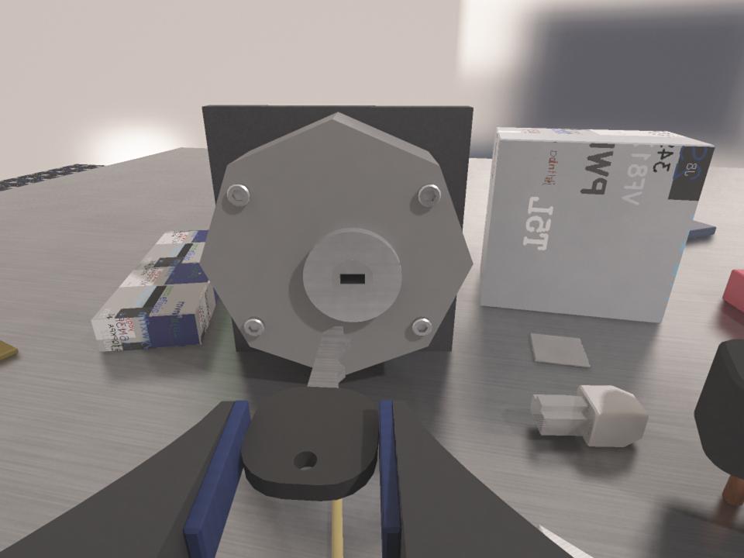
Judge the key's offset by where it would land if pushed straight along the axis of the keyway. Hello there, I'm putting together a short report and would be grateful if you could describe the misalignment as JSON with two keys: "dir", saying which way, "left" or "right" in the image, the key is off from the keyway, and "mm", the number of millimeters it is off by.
{"dir": "left", "mm": 2.4}
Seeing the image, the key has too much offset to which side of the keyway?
The left
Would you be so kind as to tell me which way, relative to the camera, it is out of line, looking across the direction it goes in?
Away from the camera
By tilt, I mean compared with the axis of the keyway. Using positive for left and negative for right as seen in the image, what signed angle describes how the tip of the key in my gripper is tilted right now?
-4°
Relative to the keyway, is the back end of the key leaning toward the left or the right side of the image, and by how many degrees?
Toward the left side, 4 degrees
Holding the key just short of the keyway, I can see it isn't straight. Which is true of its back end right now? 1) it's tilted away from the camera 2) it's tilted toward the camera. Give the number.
1
